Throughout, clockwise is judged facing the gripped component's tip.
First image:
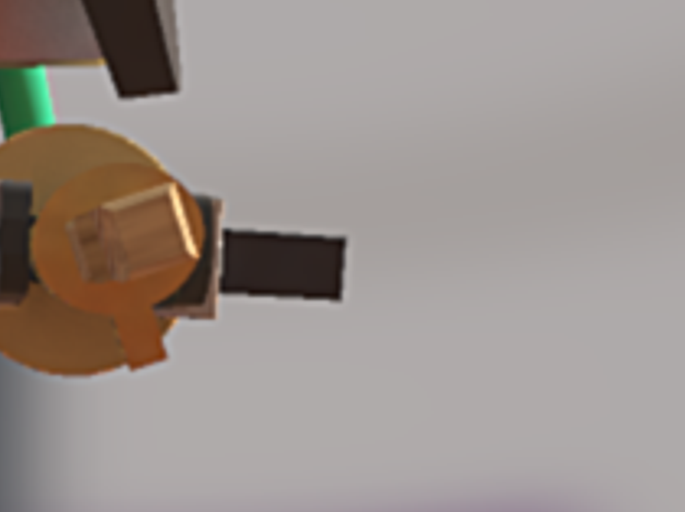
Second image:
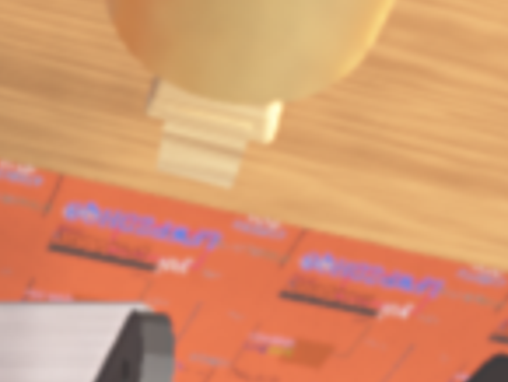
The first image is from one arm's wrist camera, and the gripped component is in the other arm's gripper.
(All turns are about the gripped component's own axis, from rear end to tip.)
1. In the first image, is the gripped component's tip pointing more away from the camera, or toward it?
toward

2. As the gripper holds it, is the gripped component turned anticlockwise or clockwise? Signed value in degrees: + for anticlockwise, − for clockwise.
+21
